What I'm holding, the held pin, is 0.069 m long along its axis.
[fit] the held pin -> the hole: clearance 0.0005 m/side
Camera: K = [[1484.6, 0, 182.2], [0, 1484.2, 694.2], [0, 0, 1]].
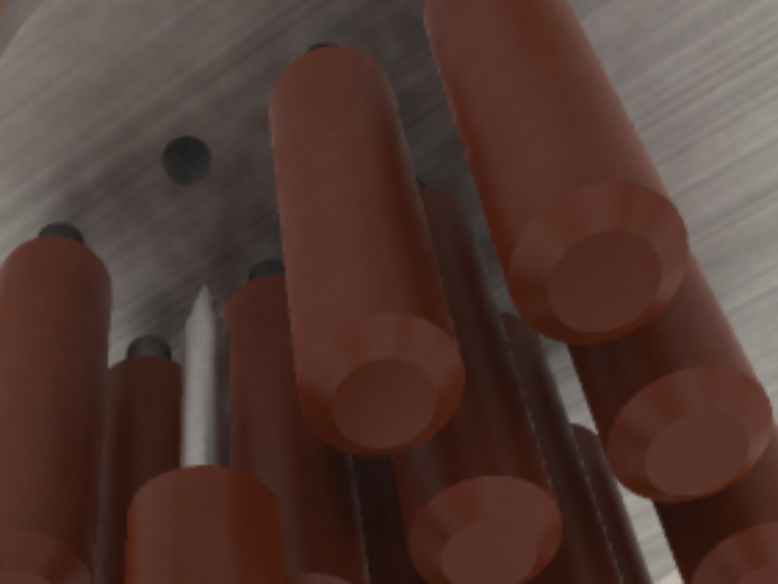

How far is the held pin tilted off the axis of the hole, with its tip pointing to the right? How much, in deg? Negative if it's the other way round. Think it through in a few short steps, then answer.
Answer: Tip at (205, 288)
20 mm back along its center line: (205, 478)
If it were straight, that would be at (209, 435)
The difference has a component of 4.5 px to the left
At about 14.54 px/mm, that's 4.5 / 14.54 = 0.3 mm
Its tail end leans asin(0.3 / 20) = 1° that way, so its tip points to the right
=> 1

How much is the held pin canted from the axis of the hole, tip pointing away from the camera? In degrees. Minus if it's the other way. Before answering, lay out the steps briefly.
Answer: If it were straight, the held pin would be seen about 29° from end-on
It's seen about 40° from end-on
Its tail end leans 40 - 29 = 11° further from the camera, so its tip points nearer to the camera
=> -11

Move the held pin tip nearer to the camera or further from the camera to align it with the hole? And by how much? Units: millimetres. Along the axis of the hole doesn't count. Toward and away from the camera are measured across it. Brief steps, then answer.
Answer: Tip at (205, 288), hole at (186, 160)
Gap along the axis ≈ 28.3 mm
Pushed straight in, it lands at (201, 133)
Its miss has a component of 27.0 px nearer to the camera
Scale that way ≈ 10.62 px/mm
Offset = 27.0 / 10.62 = 2.5 mm
=> 2.5 mm further
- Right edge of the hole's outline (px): (212, 160)
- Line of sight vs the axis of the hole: 24°
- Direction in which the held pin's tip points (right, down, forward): [0.01, -0.82, 0.57]
